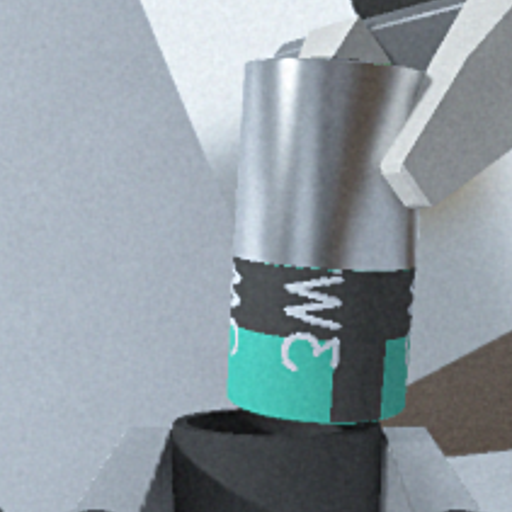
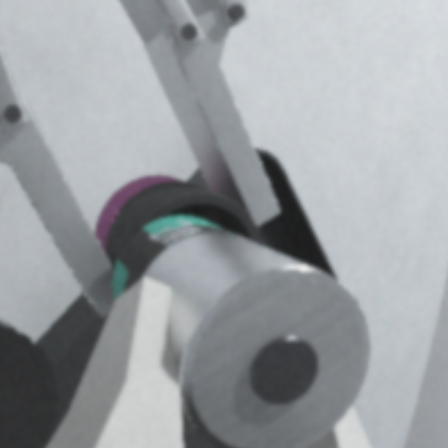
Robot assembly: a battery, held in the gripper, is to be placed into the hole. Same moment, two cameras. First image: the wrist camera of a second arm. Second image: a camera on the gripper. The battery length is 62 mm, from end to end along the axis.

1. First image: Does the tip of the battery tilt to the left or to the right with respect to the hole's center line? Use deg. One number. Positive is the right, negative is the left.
-3.4

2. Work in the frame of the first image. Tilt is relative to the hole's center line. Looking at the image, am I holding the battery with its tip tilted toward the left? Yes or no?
Yes

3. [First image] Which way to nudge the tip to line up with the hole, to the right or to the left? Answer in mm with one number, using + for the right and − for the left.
-7

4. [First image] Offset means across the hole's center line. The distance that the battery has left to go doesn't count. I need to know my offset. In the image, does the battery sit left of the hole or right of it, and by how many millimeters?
Right of it, 7 mm

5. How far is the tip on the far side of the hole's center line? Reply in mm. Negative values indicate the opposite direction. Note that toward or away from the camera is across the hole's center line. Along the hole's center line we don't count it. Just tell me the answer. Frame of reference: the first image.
-1

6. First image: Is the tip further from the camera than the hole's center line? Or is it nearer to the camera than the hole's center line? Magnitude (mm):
1 mm nearer

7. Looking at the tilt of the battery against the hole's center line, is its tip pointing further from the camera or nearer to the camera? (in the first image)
Further
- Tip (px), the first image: (315, 401)
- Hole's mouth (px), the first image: (276, 420)
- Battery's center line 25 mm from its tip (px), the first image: (324, 266)
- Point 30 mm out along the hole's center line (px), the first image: (276, 259)
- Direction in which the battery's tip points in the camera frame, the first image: [-0.06, 0.98, 0.16]
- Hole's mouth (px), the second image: (198, 266)
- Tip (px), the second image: (178, 281)
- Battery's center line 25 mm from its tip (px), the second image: (209, 308)
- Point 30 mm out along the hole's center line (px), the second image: (252, 304)
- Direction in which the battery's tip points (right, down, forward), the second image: [-0.35, -0.02, 0.94]
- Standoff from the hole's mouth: 4 mm
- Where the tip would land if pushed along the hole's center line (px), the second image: (172, 276)
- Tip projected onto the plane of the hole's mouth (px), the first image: (315, 421)
